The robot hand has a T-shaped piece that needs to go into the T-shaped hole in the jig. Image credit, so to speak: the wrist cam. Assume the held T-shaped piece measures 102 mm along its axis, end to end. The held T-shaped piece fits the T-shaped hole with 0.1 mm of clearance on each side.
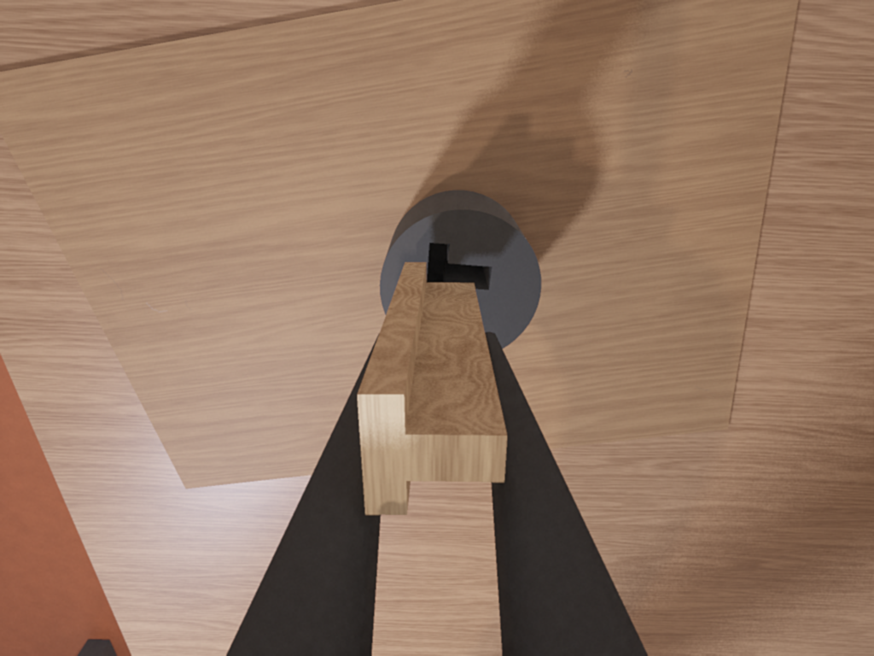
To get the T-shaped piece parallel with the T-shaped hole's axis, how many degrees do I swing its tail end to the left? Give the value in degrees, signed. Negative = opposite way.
0

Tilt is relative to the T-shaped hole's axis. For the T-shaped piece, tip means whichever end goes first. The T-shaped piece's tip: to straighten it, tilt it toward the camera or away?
Toward, by 5°.

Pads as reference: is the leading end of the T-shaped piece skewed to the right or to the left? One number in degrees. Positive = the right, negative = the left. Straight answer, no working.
1

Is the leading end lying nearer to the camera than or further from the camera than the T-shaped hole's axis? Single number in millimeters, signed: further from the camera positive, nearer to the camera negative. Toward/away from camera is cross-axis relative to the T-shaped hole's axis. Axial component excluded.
1.9

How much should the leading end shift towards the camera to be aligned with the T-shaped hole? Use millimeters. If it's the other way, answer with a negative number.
1.9

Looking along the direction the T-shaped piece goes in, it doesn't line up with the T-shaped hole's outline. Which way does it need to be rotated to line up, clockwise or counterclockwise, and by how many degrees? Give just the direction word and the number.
clockwise 5

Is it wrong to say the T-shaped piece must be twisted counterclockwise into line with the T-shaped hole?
Yes
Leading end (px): [439, 295]
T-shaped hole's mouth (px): [458, 276]
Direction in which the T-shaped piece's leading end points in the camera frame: [0.02, -0.36, 0.93]
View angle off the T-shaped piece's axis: 17°
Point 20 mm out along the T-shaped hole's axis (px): [460, 294]
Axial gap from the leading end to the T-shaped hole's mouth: 15.1 mm
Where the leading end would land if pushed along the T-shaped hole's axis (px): [439, 281]
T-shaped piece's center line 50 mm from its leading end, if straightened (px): [440, 361]
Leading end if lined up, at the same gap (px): [460, 289]
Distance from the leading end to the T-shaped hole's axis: 8.3 mm
